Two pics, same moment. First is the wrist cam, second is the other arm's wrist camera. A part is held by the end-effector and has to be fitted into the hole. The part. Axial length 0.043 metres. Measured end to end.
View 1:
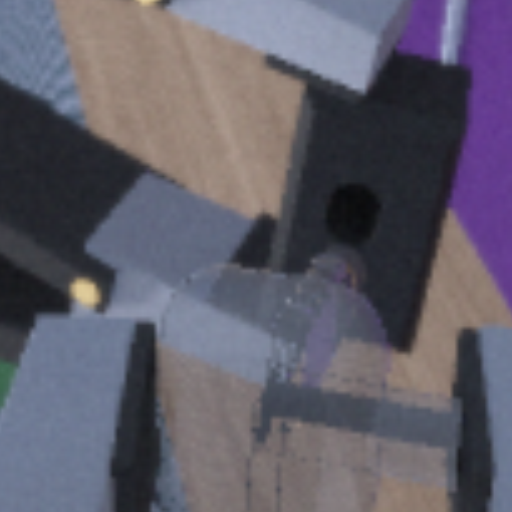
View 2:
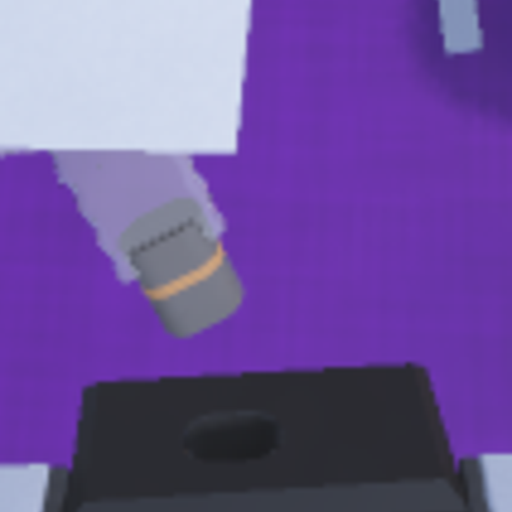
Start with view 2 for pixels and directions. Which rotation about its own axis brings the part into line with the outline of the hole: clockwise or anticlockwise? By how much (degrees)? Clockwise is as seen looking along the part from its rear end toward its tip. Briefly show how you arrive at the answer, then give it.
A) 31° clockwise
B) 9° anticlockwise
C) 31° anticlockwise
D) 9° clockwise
Across its tip, its midline runs from (168, 328) to (241, 290)
Matched to the hole, that would run from (167, 324) to (242, 294)
So it's rolled about 9° anticlockwise
Answer: D

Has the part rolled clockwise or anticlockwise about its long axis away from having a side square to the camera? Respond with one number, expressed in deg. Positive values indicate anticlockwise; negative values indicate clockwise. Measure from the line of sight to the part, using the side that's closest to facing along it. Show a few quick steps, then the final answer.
Across its tip, its midline runs from (168, 328) to (241, 290)
Square to the camera, that would run from (169, 331) to (240, 287)
So it's rolled about 8° clockwise
Answer: -8

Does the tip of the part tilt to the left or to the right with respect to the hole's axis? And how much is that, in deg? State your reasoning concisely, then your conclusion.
Tip at (205, 309)
10 mm back along its center line: (165, 236)
If it were straight, that would be at (201, 220)
The difference has a component of 36.6 px to the left
At about 10.05 px/mm, that's 36.6 / 10.05 = 3.6 mm
Its rear end leans asin(3.6 / 10) = 21° that way, so its tip points to the right
Answer: right, 21°

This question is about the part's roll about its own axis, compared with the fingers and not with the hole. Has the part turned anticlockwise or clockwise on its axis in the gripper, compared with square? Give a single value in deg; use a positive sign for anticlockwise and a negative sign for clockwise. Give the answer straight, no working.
-3

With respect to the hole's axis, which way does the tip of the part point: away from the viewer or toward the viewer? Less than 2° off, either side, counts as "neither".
away

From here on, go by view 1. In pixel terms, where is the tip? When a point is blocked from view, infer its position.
(340, 280)

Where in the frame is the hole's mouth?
(353, 215)

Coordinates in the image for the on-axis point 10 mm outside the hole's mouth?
(343, 266)

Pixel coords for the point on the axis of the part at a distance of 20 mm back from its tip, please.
(304, 342)

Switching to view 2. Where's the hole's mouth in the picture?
(233, 435)

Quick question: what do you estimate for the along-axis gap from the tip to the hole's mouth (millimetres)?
15.2 mm

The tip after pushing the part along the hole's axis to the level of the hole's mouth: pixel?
(209, 437)

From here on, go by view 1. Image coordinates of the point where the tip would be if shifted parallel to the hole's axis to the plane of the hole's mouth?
(355, 200)
